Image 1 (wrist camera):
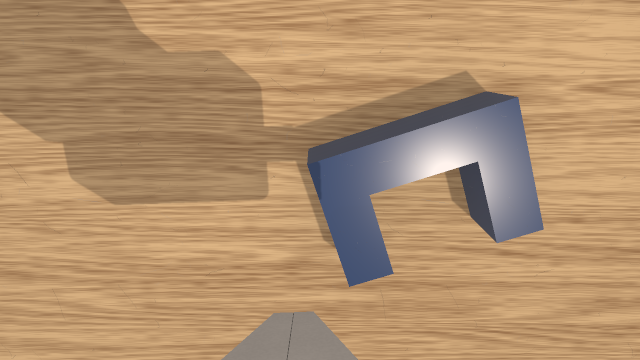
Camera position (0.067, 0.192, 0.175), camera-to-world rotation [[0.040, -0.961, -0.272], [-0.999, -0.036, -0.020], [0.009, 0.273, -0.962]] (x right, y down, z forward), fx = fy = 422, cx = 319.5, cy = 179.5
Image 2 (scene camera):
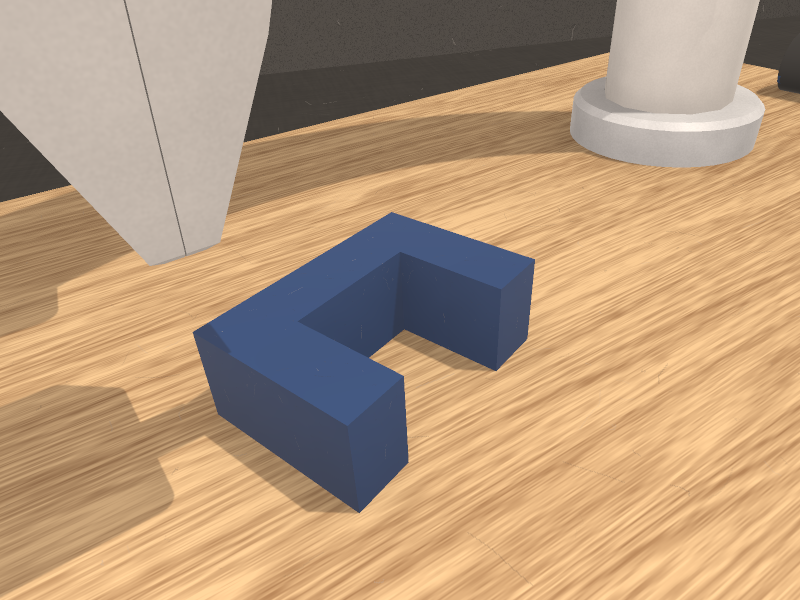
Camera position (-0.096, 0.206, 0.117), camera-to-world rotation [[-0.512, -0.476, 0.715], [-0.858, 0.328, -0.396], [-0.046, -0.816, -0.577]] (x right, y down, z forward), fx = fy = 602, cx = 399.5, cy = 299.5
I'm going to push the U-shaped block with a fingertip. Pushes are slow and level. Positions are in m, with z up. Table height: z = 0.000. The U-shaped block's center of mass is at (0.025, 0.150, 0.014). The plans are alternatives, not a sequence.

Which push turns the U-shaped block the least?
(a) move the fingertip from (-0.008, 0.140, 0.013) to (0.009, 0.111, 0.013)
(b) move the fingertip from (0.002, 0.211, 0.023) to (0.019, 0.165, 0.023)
(b)

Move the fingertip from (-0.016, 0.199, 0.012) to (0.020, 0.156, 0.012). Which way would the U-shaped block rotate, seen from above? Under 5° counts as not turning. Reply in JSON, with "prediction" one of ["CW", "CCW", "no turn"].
{"prediction": "no turn"}

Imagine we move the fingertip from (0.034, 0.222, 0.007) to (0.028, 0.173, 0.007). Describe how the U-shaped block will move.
It slides along with almost no turn.
